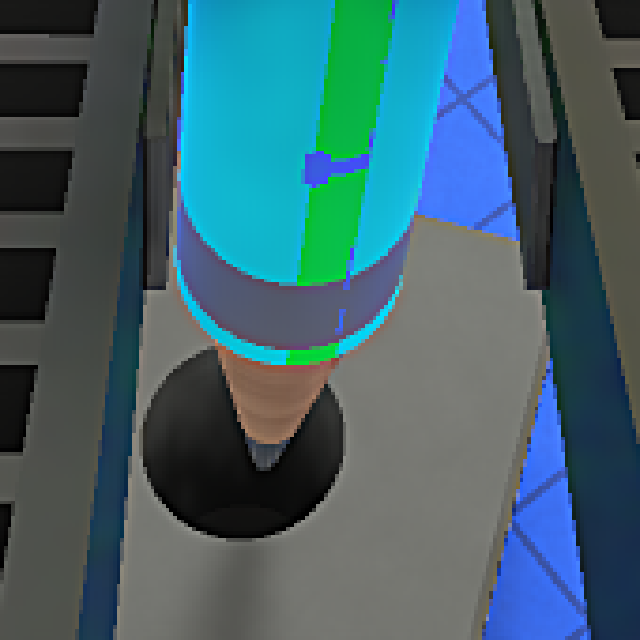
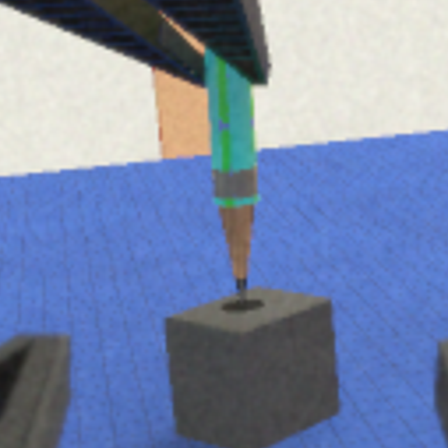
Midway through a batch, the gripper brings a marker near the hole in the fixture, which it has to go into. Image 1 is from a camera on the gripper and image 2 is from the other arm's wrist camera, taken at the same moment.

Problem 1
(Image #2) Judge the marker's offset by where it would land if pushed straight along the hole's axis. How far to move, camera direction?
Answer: 2.4 mm away from the camera.
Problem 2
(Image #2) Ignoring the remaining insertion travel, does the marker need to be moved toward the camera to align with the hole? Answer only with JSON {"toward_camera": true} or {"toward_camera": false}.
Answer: {"toward_camera": false}
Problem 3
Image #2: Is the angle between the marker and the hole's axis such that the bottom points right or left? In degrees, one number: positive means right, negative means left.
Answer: -2
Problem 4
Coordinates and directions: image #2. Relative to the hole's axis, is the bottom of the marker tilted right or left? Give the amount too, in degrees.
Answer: 2° left
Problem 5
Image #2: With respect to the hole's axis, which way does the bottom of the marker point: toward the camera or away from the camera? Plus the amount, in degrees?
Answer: 1° away
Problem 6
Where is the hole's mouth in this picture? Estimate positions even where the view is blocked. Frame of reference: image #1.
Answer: x=243, y=438
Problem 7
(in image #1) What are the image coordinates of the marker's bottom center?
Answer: x=264, y=459
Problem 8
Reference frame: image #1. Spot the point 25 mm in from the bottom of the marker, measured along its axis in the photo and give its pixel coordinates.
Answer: x=288, y=272
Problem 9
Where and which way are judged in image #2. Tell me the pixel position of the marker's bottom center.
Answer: x=242, y=301
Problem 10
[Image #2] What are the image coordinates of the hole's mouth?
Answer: x=242, y=305
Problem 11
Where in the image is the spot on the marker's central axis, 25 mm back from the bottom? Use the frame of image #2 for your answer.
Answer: x=236, y=208
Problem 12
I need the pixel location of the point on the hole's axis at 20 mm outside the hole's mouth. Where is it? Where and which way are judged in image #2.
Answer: x=235, y=231
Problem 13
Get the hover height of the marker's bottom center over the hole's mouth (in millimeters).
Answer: 1.8
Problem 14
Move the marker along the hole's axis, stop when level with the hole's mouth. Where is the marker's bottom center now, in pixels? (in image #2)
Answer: x=242, y=308
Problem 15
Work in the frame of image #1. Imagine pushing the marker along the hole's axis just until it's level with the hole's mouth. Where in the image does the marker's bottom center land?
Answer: x=263, y=471
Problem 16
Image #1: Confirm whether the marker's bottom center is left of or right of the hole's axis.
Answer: right
